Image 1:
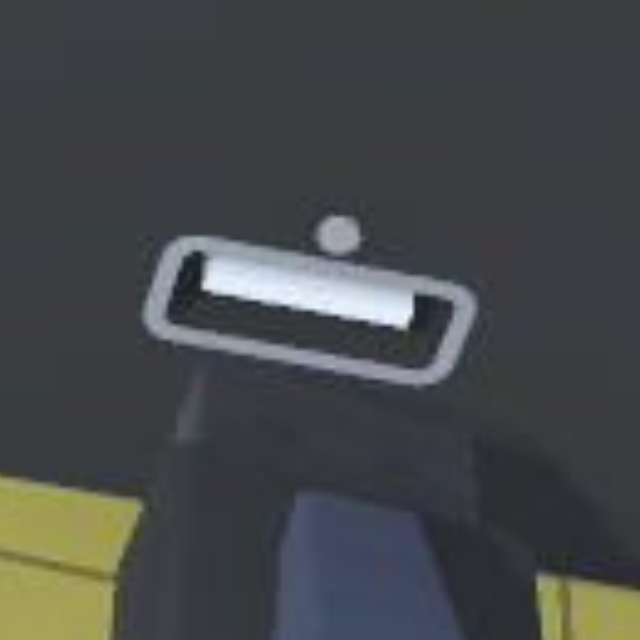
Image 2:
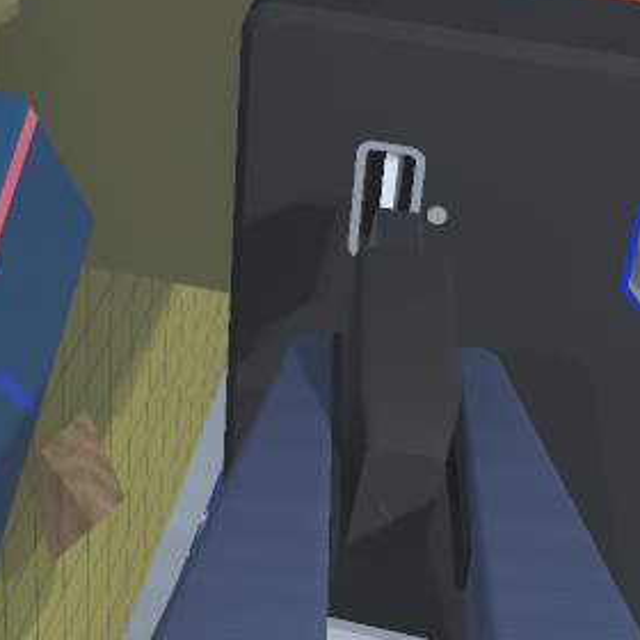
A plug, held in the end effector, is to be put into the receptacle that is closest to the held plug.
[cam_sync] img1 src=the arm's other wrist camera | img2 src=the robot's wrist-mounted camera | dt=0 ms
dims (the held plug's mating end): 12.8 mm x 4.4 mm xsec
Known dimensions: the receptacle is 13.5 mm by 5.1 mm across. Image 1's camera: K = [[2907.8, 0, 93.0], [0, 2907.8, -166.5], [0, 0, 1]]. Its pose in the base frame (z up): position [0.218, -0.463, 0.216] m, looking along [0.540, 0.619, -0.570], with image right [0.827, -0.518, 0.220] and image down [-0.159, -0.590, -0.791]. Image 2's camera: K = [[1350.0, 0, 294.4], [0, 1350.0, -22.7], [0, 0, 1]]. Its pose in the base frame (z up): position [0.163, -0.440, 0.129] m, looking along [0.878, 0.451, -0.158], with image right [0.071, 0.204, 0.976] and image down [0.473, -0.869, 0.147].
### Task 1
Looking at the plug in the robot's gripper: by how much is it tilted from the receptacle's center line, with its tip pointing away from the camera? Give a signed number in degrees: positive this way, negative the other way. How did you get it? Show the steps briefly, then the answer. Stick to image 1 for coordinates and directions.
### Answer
Tip at (323, 428)
10 mm back along its center line: (324, 574)
If it were straight, that would be at (330, 603)
The difference has a component of 27.0 px towards the camera
At about 15.69 px/mm, that's 27.0 / 15.69 = 1.7 mm
Its back end leans asin(1.7 / 10) = 10° that way, so its tip points away from the camera
So: 10
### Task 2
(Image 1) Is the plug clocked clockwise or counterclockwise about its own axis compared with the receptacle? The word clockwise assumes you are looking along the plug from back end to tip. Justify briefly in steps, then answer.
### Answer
Across its tip, its midline runs from (189, 387) to (455, 469)
Matched to the receptacle, that would run from (186, 396) to (459, 460)
So it's rolled about 5° clockwise
So: clockwise
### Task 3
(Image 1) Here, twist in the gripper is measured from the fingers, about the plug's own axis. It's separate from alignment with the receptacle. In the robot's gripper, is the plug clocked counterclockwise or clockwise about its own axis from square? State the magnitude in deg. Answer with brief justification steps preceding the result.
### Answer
Across its tip, its midline runs from (189, 387) to (455, 469)
Square in the fingers, that would run from (186, 397) to (459, 460)
So it's rolled about 5° clockwise
So: clockwise, 5 degrees
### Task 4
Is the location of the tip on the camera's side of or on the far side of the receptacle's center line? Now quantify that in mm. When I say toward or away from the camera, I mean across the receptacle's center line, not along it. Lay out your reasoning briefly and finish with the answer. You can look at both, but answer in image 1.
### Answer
Image 1: tip at (323, 428), receptacle at (309, 311)
Image 2: tip at (387, 262), receptacle at (385, 204)
Let g be the gap along the axis, d the offset away from image 1's camera, and s the offset to the right in image 1
s ≈ 0.4 mm
In image 1 it looks 5.3 mm out along the axis: 0.7 g + 0.71 d = 5.3
In image 2 it looks 1.5 mm across the axis (right is positive): -0.92 d + 0.39 s = 1.5
Solving: g = 9.1 mm, d = -1.5 mm
So: camera's side, 1.5 mm
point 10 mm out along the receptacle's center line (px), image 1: (315, 468)
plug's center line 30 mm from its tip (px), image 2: (393, 494)
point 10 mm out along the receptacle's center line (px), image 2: (370, 266)
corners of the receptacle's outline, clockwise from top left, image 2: (366, 147), (416, 156), (404, 259), (356, 251)
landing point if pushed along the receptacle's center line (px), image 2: (400, 207)
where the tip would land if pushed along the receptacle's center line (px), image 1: (317, 289)
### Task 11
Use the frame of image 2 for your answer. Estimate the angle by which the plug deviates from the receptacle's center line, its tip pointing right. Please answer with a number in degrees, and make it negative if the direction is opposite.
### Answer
-9
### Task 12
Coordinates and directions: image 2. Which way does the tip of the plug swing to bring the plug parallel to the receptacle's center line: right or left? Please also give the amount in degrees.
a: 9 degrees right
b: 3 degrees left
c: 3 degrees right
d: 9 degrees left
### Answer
a
